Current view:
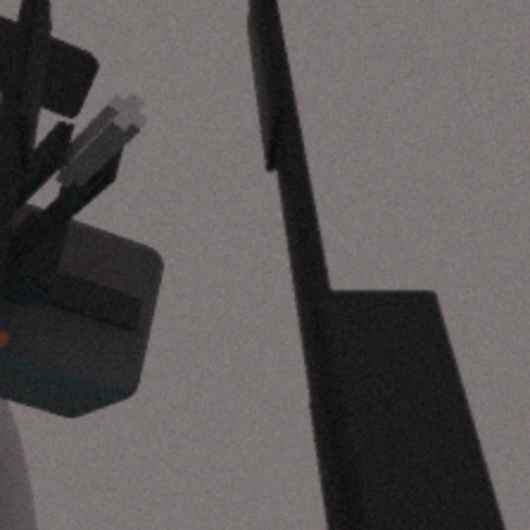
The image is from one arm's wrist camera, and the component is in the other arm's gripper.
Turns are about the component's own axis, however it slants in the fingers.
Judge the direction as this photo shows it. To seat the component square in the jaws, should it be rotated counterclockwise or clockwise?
Counterclockwise
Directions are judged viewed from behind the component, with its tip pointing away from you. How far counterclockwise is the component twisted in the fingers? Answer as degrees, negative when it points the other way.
19
